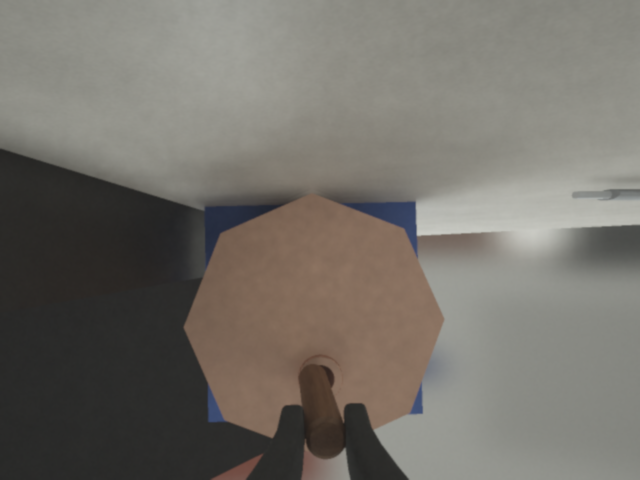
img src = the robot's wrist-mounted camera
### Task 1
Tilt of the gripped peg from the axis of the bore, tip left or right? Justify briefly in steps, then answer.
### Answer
Tip at (312, 377)
50 mm back along its center line: (321, 417)
If it were straight, that would be at (314, 419)
The difference has a component of 7.1 px right
At about 3.15 px/mm, that's 7.1 / 3.15 = 2.3 mm
Its back end leans asin(2.3 / 50) = 3° that way, so its tip points left
Answer: Left
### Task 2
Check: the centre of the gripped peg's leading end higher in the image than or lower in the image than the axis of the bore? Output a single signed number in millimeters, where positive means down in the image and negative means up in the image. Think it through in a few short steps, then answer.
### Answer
Tip at (312, 377), bore at (320, 379)
Gap along the axis ≈ 7.3 mm
Pushed straight in, it lands at (312, 372)
Its miss has a component of 6.5 px up in the image
Scale that way ≈ 2.28 px/mm
Offset = 6.5 / 2.28 = 2.9 mm
Answer: -2.9
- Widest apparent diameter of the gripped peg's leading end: 22 px
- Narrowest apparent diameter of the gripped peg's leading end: 22 px
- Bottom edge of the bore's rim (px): (320, 393)
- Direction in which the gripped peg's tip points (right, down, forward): [-0.07, 0.05, 1.00]
